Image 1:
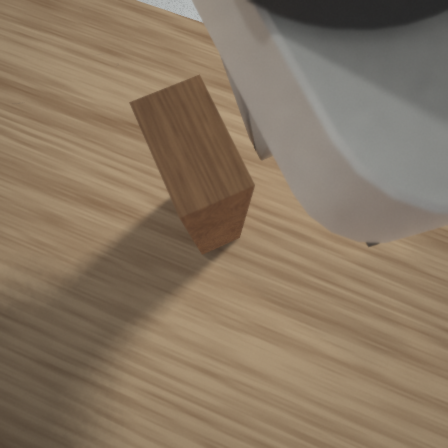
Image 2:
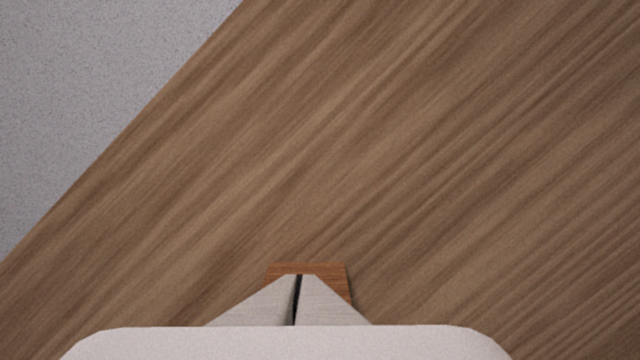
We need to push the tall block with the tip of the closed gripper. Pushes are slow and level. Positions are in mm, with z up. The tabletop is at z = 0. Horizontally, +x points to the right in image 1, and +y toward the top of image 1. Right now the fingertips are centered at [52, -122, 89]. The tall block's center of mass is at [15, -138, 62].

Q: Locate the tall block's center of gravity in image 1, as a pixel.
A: [201, 190]

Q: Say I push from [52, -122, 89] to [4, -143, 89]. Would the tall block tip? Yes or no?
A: Yes
